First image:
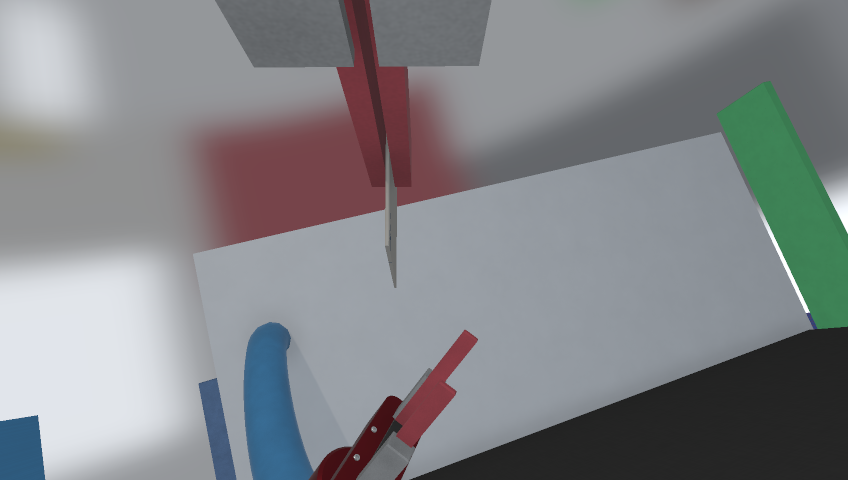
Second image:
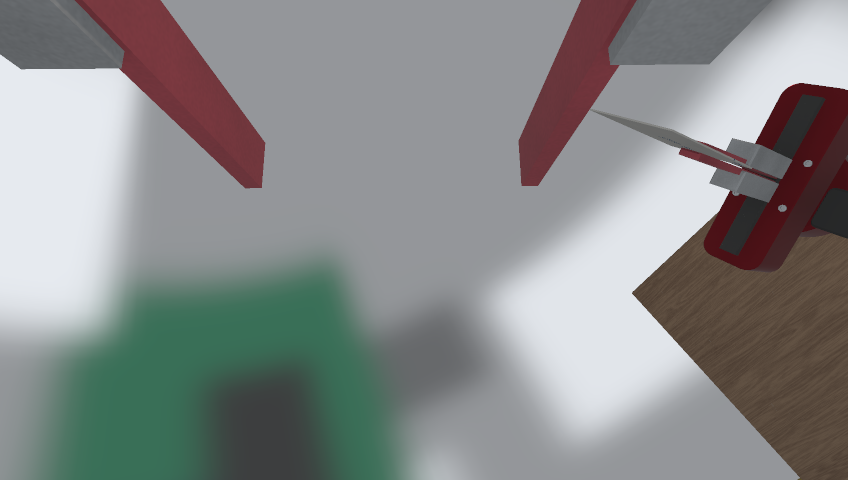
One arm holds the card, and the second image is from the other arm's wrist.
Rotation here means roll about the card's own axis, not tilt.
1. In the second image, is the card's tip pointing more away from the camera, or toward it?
Toward

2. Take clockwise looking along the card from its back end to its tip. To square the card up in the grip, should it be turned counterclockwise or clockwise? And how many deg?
0 degrees

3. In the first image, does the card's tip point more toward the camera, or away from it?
Away
